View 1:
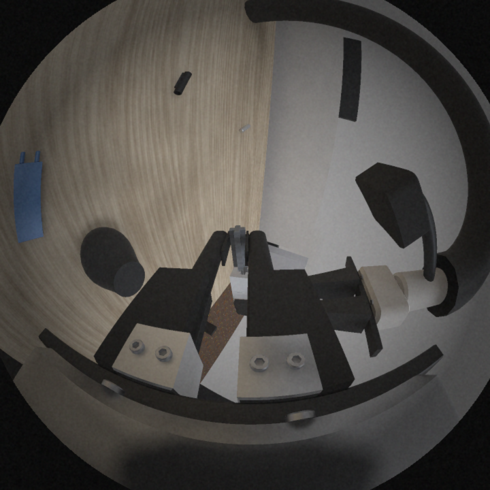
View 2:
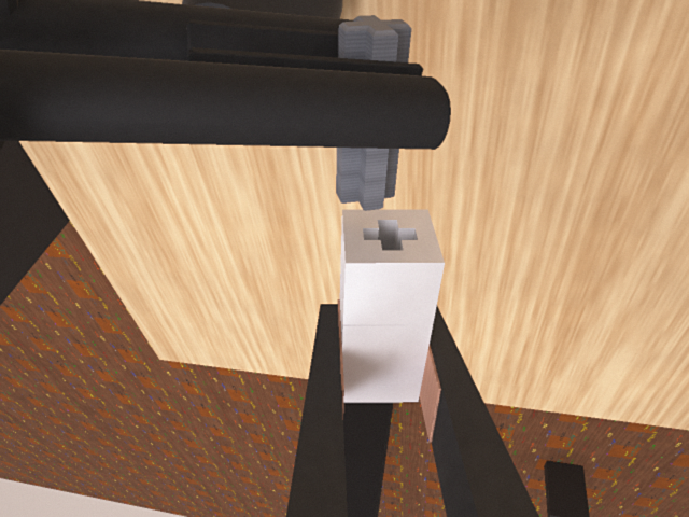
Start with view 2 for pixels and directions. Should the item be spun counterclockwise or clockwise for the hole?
Clockwise
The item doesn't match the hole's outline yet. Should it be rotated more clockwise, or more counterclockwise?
It should be rotated more clockwise.
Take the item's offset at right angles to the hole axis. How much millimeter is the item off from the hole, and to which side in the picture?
6 mm to the left
